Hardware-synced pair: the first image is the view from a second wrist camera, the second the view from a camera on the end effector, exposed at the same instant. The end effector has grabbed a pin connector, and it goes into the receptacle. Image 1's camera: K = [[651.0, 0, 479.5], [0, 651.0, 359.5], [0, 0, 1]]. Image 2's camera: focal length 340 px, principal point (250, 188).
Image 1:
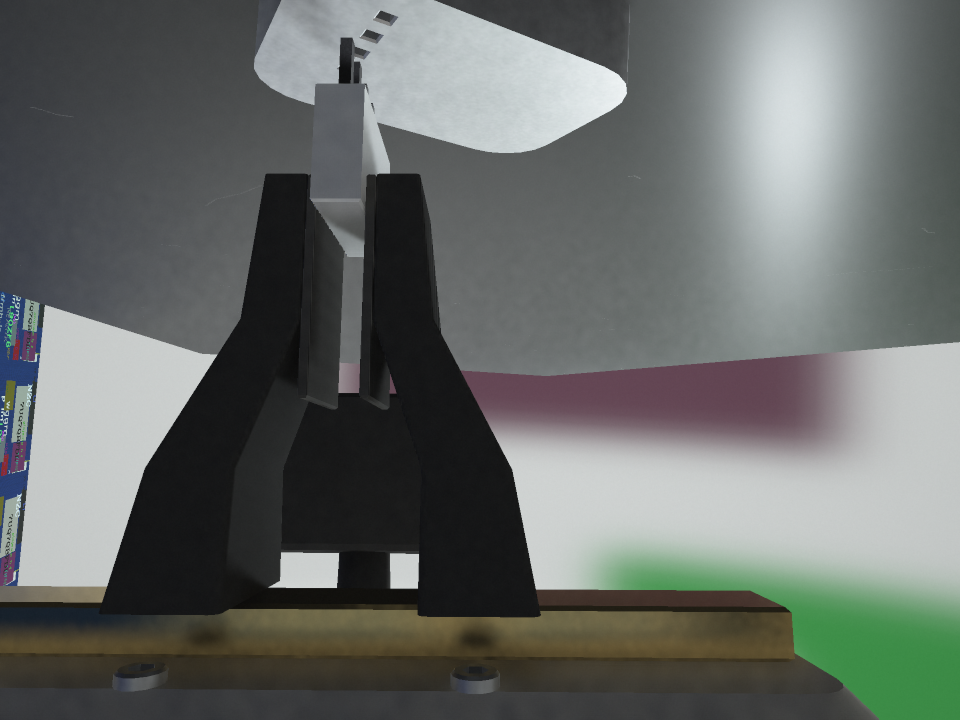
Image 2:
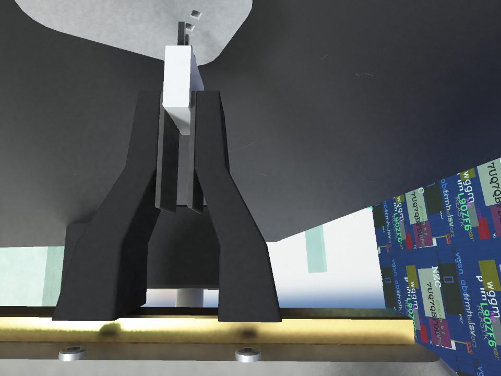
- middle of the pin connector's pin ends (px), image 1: (359, 76)
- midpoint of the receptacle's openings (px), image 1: (364, 44)
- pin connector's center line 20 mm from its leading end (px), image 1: (353, 211)
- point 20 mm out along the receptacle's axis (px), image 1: (355, 185)
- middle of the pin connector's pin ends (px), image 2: (187, 41)
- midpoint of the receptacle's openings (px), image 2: (185, 33)
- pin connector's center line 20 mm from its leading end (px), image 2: (185, 111)
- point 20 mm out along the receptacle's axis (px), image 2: (185, 97)
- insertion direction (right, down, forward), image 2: [-0.04, -0.97, 0.26]
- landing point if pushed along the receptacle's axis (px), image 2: (187, 29)
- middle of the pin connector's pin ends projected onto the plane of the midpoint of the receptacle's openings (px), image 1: (360, 49)
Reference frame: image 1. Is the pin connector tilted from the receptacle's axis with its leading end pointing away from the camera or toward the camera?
away
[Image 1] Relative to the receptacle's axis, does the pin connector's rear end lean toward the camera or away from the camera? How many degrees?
toward, 6°
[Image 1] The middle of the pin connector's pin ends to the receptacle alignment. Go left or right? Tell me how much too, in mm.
right, 0.5 mm
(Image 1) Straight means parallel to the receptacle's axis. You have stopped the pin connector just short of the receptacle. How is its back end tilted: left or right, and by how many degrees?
Right, 2°
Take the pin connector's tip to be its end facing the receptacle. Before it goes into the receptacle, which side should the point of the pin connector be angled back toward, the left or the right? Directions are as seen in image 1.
It should be angled back toward the right.
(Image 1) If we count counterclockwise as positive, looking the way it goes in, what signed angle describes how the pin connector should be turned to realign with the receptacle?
-31°
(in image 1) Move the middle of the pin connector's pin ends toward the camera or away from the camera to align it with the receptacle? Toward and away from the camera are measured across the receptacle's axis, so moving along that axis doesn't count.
toward
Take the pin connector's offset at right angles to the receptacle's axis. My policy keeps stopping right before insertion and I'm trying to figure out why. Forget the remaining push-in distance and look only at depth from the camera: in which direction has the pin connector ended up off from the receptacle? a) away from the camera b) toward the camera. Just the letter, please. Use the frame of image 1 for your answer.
a
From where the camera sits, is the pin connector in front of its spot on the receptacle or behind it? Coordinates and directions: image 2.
in front
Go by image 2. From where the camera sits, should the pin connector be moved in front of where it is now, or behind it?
behind
